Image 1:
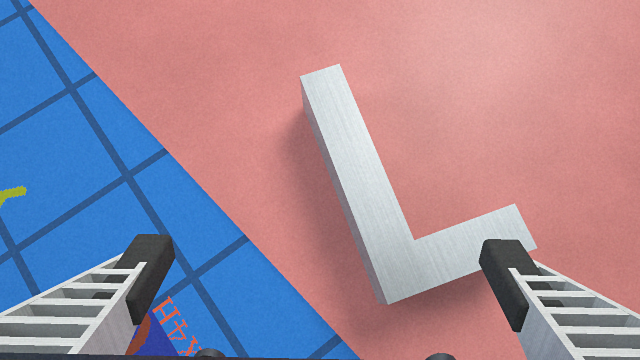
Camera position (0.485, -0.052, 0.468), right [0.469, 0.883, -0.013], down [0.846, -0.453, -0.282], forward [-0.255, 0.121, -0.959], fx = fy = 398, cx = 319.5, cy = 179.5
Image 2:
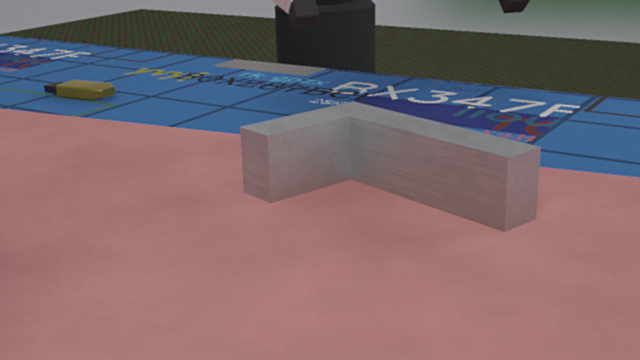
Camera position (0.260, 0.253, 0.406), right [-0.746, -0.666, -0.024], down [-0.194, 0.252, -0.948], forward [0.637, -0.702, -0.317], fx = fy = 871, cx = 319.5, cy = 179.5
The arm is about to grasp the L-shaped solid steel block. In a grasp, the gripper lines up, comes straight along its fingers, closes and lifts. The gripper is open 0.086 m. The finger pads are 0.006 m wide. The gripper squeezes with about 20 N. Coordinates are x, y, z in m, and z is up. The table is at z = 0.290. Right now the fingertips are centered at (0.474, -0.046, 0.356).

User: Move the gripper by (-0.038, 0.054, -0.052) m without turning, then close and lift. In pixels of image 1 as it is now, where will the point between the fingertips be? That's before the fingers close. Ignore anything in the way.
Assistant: (392, 129)

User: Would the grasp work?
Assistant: Yes

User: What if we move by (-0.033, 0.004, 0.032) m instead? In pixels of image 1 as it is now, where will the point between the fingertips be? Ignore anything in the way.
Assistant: (275, 94)

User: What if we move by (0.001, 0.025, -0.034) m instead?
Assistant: (387, 229)
